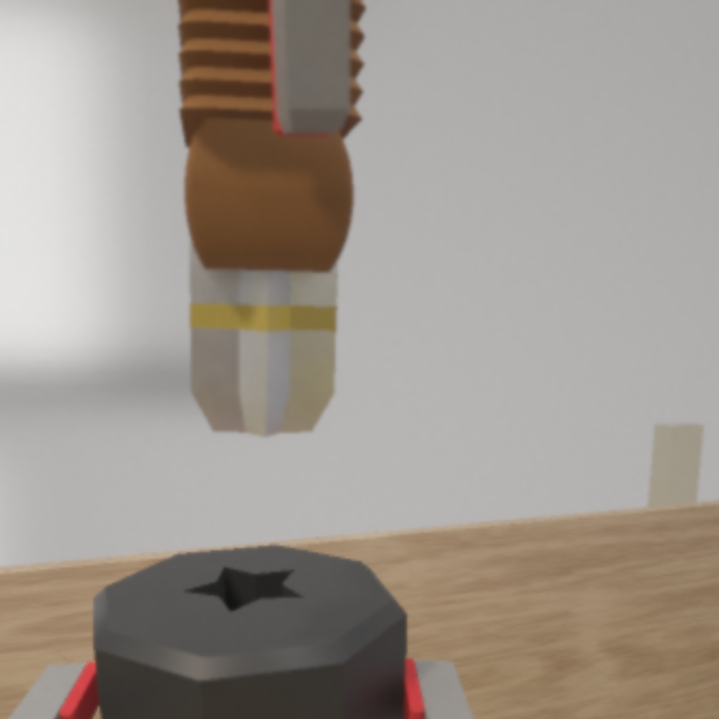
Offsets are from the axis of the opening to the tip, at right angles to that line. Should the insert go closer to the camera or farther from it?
Farther
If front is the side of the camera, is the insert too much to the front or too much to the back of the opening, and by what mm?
Too much to the front, 11.7 mm.
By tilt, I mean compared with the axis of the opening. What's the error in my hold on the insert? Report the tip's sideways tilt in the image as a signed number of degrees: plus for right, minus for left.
-3°
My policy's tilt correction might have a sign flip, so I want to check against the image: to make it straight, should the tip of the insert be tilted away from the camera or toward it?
The tip should be tilted away from the camera.
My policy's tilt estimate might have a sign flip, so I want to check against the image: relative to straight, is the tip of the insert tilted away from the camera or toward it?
The tip is tilted toward the camera.
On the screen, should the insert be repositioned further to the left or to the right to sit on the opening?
It should be repositioned further to the left.
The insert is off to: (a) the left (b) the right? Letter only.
b
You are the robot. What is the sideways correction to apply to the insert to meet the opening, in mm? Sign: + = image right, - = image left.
-2.9 mm
